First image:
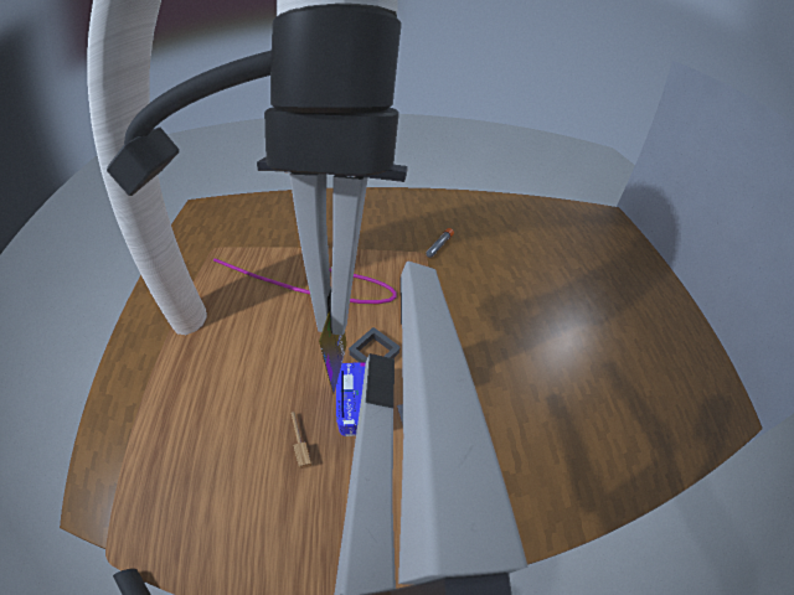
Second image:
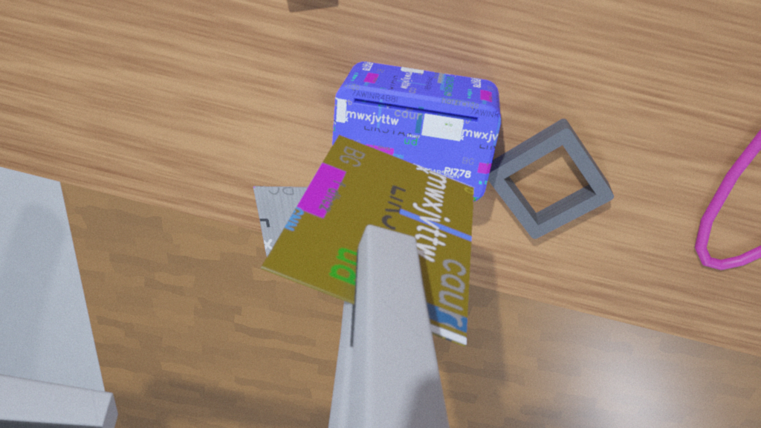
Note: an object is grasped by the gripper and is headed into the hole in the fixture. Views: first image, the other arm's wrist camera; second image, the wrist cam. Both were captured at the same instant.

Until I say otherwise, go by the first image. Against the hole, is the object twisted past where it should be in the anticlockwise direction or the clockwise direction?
clockwise
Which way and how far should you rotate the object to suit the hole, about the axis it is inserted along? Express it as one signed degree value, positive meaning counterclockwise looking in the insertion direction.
+13°
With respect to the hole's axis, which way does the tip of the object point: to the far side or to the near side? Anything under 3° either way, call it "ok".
ok
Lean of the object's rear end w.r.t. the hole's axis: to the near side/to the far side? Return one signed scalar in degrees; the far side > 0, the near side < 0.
-1
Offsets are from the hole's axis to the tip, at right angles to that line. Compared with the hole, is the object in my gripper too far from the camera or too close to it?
It's too far from the camera.
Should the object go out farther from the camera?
No
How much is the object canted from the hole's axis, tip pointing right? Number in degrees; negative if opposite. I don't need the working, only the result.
+1
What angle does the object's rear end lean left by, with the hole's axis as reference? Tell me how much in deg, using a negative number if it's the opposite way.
+1
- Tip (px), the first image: [340, 368]
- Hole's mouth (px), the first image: [342, 393]
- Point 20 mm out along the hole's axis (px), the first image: [341, 384]
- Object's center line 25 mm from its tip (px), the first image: [337, 354]
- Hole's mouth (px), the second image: [415, 110]
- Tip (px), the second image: [406, 161]
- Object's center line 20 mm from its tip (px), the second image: [399, 186]
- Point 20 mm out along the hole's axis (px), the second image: [410, 127]
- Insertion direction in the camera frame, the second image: [0.15, -0.51, 0.85]
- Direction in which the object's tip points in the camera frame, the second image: [0.16, -0.49, 0.85]
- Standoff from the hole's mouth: 49 mm
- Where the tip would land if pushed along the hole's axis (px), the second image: [418, 113]
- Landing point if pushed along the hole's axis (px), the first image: [343, 391]
